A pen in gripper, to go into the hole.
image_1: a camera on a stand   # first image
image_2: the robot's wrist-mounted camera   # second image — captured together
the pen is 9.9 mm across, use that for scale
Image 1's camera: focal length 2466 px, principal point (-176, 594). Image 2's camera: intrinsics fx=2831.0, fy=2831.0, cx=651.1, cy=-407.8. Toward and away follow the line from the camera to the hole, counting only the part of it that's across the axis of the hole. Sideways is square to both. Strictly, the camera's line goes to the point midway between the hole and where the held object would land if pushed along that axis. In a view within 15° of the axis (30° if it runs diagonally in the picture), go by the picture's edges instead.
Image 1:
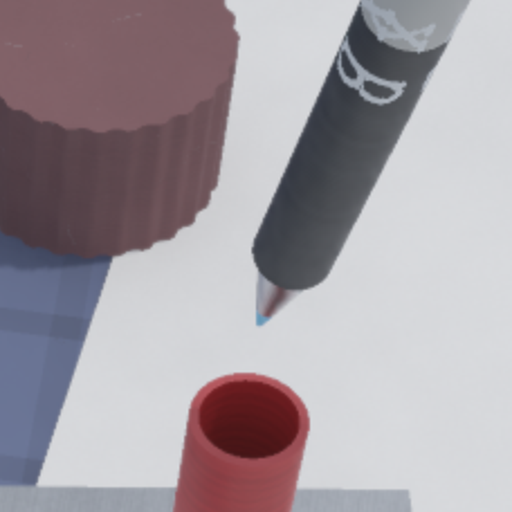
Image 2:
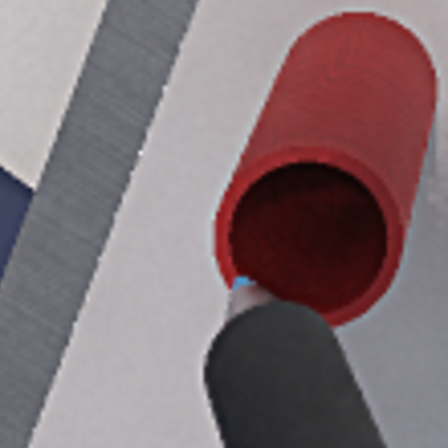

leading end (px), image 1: (259, 323)
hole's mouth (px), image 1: (249, 418)
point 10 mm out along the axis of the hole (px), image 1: (258, 369)
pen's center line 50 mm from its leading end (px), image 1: (360, 112)
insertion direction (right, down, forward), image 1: [0.02, 0.57, 0.82]
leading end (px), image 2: (240, 282)
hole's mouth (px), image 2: (308, 238)
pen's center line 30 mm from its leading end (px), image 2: (297, 431)
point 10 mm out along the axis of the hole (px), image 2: (294, 279)
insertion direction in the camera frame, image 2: [-0.01, -0.09, 1.00]
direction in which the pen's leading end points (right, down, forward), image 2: [-0.27, -0.10, 0.96]
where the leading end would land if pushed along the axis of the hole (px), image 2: (263, 223)
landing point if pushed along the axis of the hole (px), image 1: (245, 395)

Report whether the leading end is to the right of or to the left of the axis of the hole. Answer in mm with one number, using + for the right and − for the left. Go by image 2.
-3.9

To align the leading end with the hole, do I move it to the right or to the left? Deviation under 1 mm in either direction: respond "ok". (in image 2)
right

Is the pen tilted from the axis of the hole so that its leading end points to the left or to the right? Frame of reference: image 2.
left

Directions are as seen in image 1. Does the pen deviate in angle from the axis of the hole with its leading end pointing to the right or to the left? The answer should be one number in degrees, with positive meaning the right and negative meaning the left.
-7

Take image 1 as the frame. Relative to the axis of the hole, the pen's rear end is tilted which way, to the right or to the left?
right
